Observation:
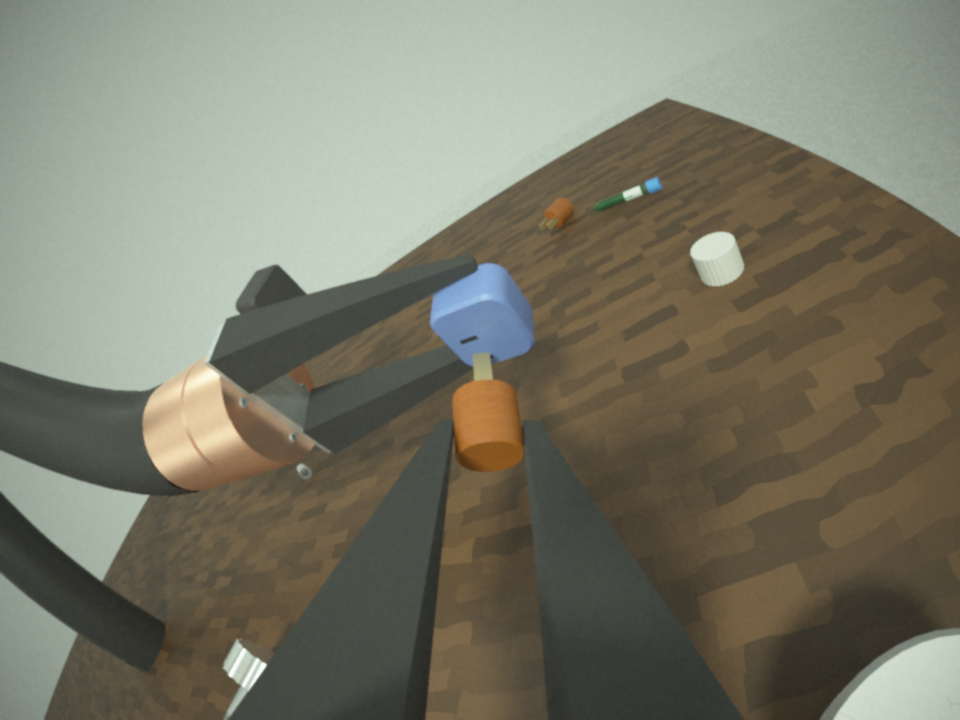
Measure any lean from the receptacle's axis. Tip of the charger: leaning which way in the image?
Left
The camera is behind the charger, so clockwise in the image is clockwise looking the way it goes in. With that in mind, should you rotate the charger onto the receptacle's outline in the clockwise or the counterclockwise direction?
Rotate it in the counterclockwise direction.
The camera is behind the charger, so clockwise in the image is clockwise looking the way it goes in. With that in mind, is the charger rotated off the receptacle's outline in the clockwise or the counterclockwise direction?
It's rotated off in the clockwise direction.
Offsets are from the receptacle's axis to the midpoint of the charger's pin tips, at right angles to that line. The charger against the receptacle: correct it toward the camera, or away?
toward the camera
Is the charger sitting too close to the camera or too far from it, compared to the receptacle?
Too far
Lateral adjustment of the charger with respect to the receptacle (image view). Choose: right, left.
Left
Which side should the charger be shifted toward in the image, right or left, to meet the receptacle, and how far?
Left, 1.6 mm
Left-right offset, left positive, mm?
-1.6 mm
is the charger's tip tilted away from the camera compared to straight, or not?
yes
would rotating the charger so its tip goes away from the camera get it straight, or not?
no
